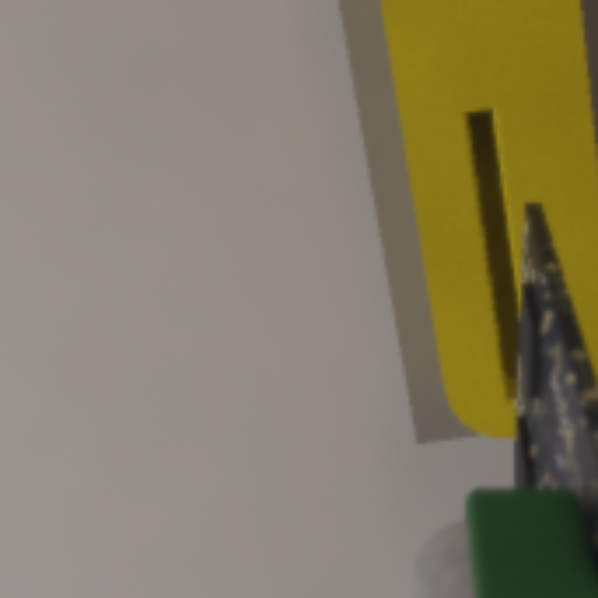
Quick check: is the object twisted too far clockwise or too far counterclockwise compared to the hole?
clockwise

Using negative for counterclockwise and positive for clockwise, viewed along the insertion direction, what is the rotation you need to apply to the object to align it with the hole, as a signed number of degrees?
-9°

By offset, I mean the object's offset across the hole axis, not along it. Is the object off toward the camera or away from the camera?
away from the camera
